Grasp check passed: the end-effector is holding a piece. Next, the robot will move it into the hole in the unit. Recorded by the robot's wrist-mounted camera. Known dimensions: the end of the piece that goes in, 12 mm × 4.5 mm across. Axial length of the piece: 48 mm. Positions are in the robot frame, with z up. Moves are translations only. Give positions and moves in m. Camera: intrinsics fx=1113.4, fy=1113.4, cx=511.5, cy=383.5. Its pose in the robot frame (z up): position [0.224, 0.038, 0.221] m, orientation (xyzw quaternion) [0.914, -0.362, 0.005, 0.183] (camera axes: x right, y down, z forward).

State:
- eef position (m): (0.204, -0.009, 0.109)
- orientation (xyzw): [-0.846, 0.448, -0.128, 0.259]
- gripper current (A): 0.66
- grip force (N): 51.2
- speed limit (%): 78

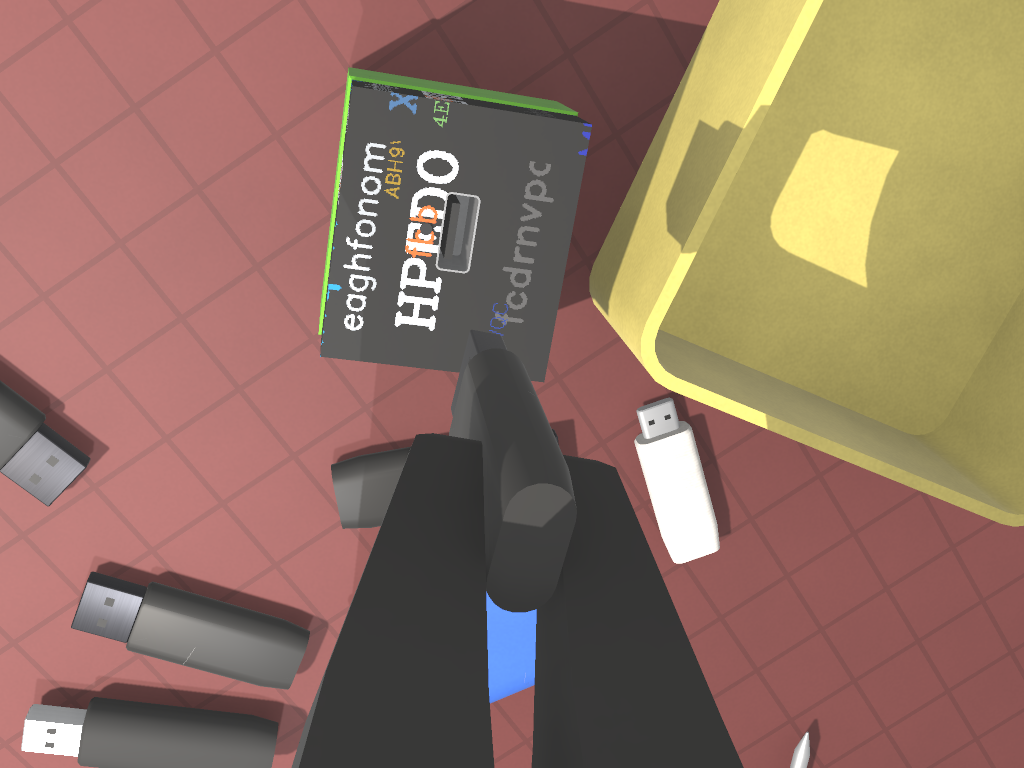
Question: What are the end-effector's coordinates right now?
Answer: (0.204, -0.009, 0.109)
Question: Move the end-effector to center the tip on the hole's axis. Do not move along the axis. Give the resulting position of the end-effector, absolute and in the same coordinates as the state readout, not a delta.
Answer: (0.212, -0.002, 0.109)
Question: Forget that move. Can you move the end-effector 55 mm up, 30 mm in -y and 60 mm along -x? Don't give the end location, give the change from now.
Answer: (-0.060, -0.030, 0.055)
